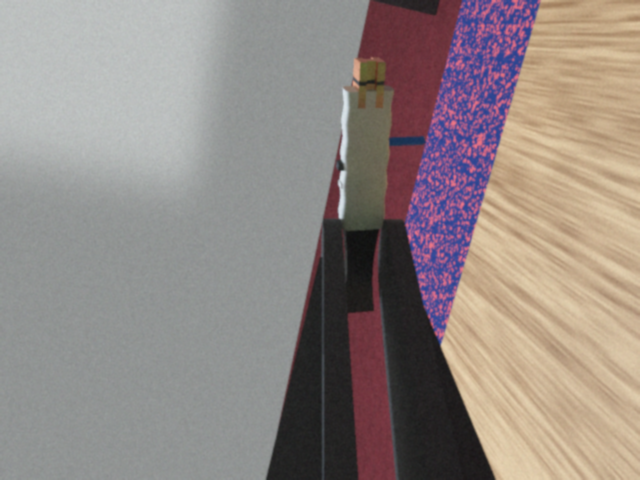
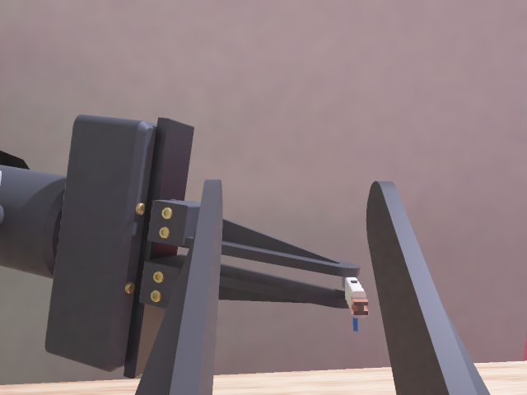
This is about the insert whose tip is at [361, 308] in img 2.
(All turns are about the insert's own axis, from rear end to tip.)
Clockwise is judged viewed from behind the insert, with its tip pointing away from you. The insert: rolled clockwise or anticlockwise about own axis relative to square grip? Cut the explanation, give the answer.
clockwise
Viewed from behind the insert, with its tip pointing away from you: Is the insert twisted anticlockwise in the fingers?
no
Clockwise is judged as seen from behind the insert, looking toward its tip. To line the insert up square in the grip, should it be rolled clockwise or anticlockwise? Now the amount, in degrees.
anticlockwise, 9°
